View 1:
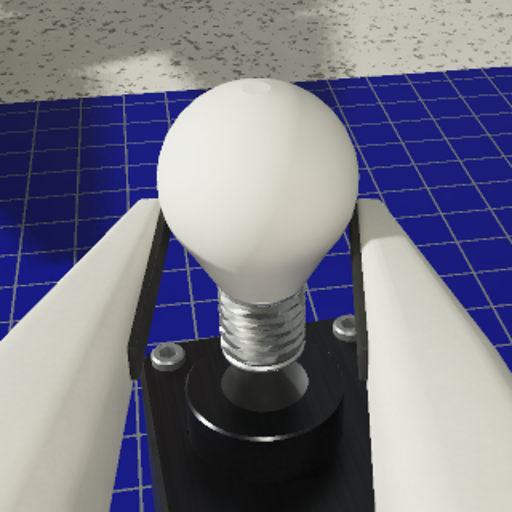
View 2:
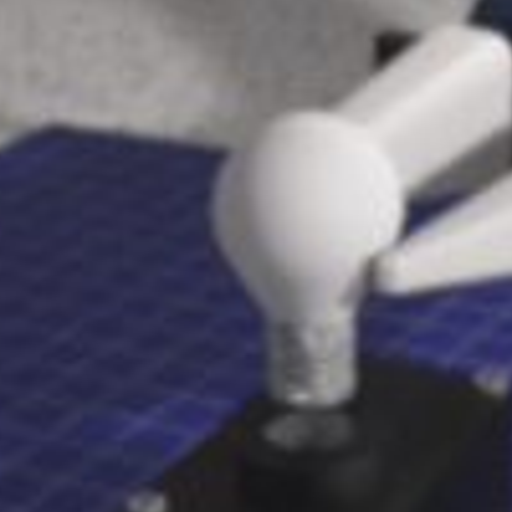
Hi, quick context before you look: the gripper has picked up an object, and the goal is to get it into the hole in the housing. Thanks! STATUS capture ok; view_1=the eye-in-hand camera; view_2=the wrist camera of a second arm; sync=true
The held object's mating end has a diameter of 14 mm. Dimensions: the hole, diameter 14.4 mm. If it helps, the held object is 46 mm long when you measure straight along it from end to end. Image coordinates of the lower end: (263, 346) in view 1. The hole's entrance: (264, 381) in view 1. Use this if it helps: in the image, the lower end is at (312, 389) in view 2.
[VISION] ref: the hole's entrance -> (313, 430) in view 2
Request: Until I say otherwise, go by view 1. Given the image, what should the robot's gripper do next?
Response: It's lined up and straight, so guide it straight in.
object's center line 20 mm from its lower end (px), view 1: (260, 243)
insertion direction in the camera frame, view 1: [0.00, 0.86, 0.50]
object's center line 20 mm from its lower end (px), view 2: (308, 275)
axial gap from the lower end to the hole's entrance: 8 mm
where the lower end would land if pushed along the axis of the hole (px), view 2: (313, 430)
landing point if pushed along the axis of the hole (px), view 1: (264, 381)
